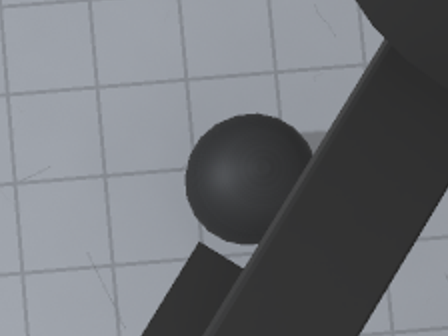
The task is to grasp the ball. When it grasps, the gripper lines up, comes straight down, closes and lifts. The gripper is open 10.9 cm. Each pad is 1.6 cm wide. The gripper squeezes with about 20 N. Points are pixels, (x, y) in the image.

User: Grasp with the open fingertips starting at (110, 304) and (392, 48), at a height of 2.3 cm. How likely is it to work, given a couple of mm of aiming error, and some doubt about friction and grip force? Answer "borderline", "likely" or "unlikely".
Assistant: borderline
